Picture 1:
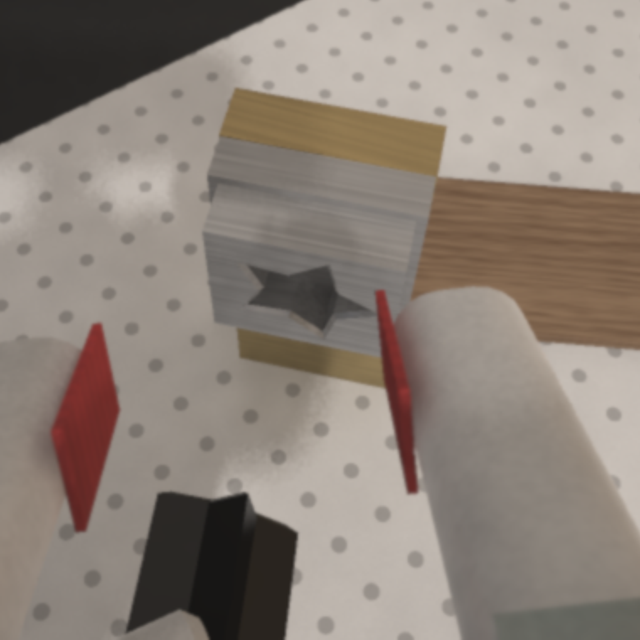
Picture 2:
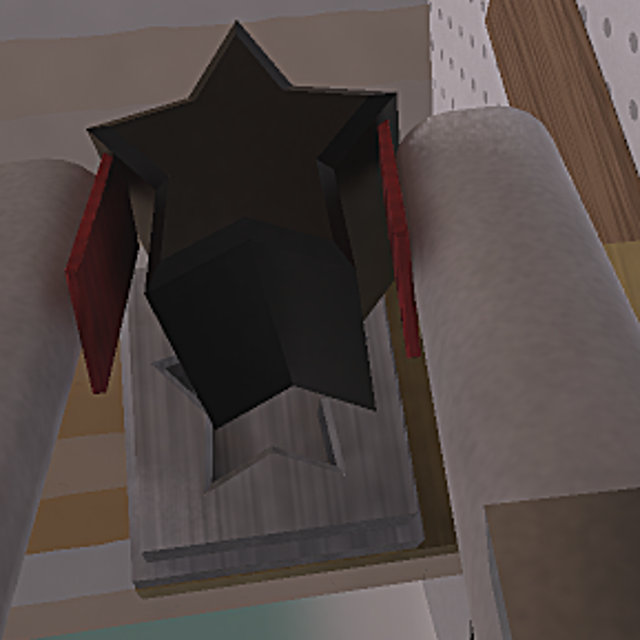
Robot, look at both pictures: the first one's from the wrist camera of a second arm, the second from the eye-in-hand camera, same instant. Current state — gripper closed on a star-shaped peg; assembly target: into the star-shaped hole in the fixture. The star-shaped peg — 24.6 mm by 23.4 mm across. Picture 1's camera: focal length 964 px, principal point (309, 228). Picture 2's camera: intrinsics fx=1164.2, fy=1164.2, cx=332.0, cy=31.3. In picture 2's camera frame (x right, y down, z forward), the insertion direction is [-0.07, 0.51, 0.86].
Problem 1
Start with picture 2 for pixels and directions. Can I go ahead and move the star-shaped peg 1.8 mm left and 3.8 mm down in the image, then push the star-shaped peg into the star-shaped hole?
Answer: Not yet. That move goes the wrong way. Tilt the star-shaped peg's rear end 8 degrees right and 5 degrees down in the image, pivoting on its leading end. Twist it 3 degrees counterclockwise, as seen from its rear end. Move the star-shaped peg 1.8 mm left and 3.8 mm up in the image. Then push it straight in.
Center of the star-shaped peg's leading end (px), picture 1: (222, 514)
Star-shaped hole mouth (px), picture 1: (301, 299)
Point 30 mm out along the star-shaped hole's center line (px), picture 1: (263, 449)
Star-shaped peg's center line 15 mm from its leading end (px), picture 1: (206, 605)
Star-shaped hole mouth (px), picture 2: (265, 385)
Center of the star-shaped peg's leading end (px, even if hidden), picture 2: (289, 319)
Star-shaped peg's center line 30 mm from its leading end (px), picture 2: (249, 175)
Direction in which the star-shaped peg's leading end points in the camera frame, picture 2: [0.08, 0.58, 0.81]
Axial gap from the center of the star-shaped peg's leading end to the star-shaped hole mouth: 42.0 mm
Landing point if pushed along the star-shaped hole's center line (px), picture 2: (278, 415)
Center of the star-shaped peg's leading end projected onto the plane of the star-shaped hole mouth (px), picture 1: (280, 298)
